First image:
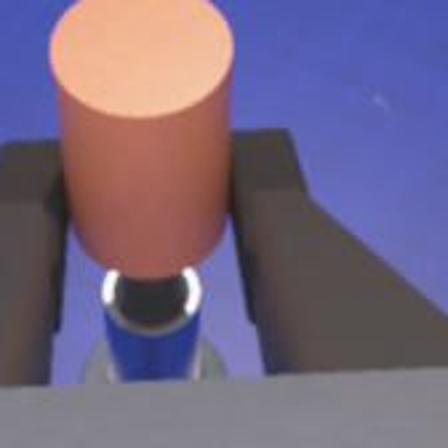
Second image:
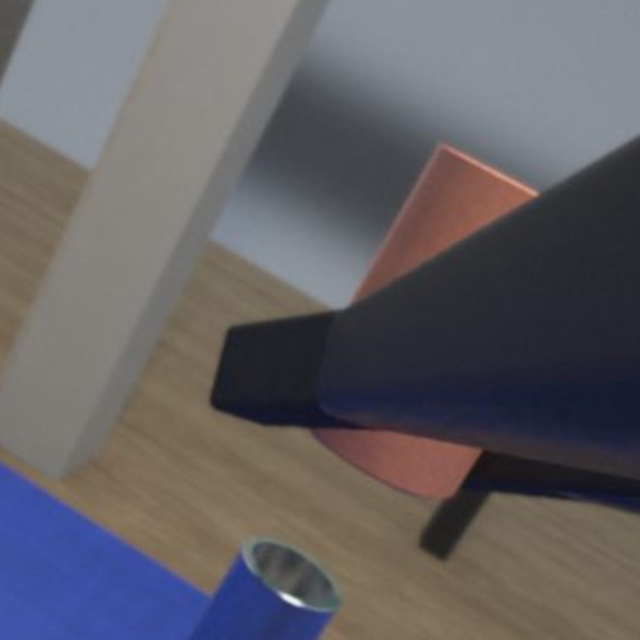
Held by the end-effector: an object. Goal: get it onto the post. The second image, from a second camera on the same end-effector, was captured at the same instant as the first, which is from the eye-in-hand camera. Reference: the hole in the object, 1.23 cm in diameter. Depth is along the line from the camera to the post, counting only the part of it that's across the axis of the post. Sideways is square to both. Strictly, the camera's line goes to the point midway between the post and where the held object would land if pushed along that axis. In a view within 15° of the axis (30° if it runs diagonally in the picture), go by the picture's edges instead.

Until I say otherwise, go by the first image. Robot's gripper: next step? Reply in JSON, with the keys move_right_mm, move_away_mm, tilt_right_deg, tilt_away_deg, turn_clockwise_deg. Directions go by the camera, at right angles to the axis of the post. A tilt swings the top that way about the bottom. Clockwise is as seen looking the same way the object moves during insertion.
{"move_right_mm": 0.0, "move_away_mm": 0.2, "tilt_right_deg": 1, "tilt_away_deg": 0, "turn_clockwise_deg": 0}
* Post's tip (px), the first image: (151, 291)
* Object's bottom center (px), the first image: (149, 213)
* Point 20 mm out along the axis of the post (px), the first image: (147, 174)
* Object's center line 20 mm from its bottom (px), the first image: (142, 79)
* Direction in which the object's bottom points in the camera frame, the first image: [0.04, 0.65, 0.76]
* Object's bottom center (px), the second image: (372, 446)
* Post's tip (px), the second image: (293, 571)
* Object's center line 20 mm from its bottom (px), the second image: (498, 239)
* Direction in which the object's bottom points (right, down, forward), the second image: [-0.44, 0.83, 0.34]
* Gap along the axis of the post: 14.1 mm
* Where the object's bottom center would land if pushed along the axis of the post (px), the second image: (294, 573)
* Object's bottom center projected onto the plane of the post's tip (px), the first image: (151, 293)

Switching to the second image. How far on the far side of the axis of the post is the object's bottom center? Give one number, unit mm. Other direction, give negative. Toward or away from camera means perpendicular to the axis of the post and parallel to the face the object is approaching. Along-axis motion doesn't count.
-0.2
